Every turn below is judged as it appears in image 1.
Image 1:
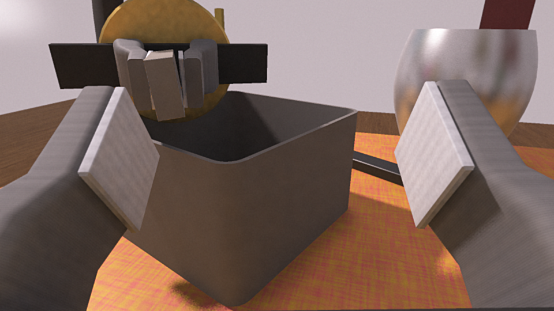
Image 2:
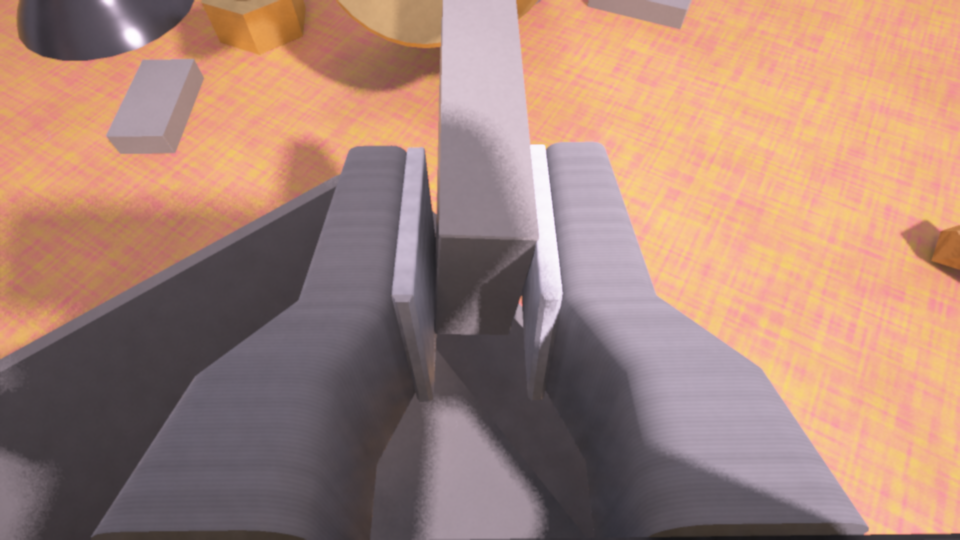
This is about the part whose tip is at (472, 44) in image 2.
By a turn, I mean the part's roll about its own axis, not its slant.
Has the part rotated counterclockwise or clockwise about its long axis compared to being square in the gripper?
Counterclockwise
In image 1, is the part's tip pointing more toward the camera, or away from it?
Toward
